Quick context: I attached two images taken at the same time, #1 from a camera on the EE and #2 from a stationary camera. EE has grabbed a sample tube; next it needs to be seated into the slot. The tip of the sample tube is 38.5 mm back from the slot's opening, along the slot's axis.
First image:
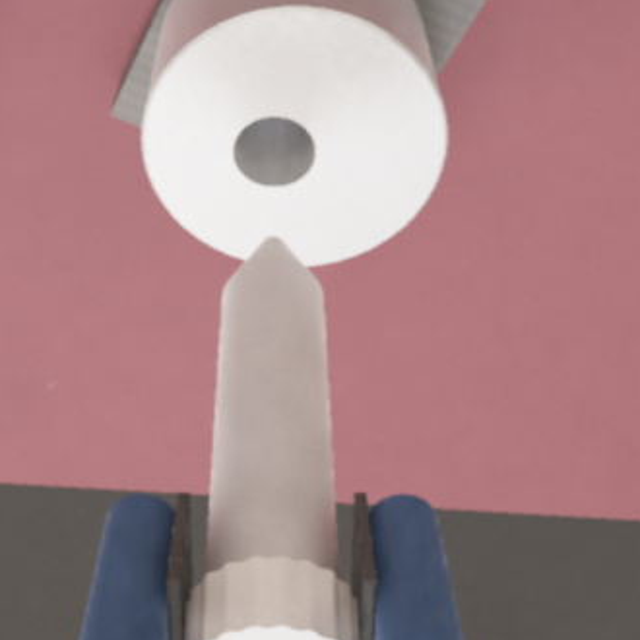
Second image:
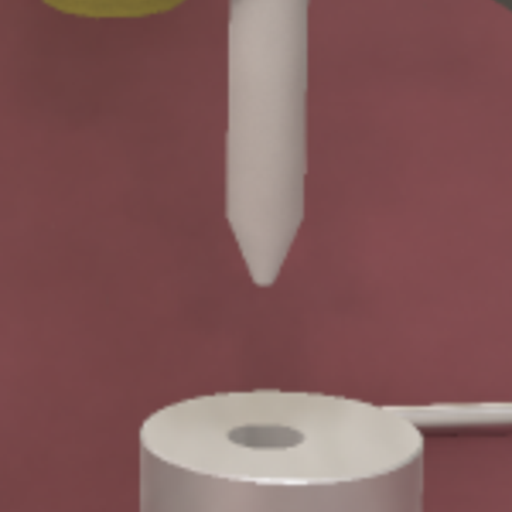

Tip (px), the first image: (273, 245)
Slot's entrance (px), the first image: (274, 152)
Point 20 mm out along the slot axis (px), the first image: (274, 202)
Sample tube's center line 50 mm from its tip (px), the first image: (272, 431)
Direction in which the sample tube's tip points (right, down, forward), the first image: [0.00, -0.56, 0.83]
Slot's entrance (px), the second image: (265, 436)
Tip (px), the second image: (263, 282)
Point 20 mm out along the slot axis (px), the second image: (267, 358)
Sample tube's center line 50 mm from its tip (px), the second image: (267, 81)
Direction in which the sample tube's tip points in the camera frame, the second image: [0.00, 0.99, 0.15]
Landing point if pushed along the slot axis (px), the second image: (261, 433)
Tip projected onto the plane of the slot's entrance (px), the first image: (273, 143)

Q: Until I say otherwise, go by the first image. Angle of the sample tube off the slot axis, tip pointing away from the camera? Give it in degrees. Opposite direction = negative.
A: 0

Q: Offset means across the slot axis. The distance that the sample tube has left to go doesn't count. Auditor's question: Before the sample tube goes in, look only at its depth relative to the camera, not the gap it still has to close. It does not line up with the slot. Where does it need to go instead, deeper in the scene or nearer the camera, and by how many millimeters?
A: Deeper in the scene, 2.6 mm
